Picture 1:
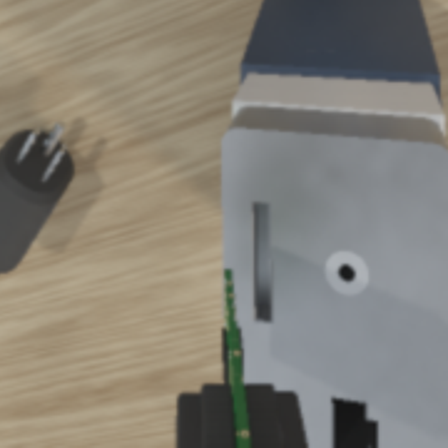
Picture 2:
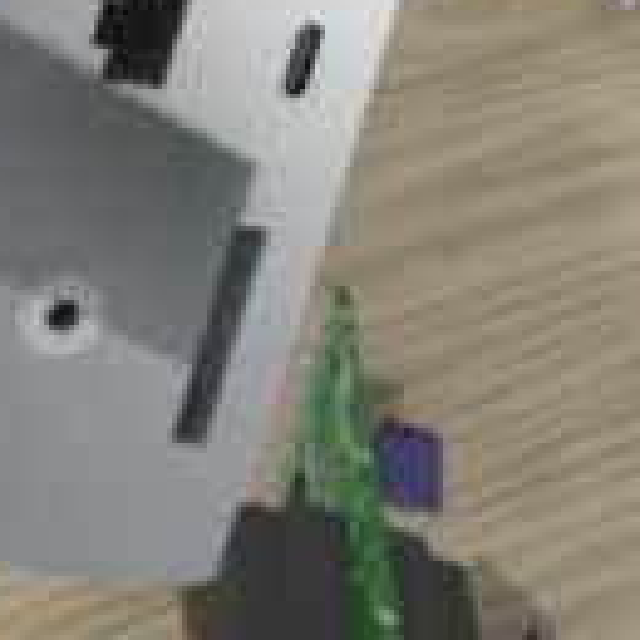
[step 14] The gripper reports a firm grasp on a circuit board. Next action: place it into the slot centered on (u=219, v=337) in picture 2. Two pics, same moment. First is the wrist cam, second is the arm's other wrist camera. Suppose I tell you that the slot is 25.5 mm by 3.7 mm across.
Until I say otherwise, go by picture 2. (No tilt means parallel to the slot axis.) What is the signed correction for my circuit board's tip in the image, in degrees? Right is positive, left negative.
-11°

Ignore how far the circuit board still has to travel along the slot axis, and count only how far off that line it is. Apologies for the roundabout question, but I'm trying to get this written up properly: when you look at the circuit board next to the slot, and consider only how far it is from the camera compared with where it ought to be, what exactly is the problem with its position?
It's too close to the camera

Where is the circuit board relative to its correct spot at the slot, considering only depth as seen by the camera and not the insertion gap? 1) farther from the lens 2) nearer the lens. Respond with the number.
2

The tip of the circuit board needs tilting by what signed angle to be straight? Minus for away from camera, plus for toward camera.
+9°

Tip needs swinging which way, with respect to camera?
Toward the camera.

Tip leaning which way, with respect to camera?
Away from the camera.

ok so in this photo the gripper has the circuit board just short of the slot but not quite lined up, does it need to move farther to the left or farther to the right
farther to the left
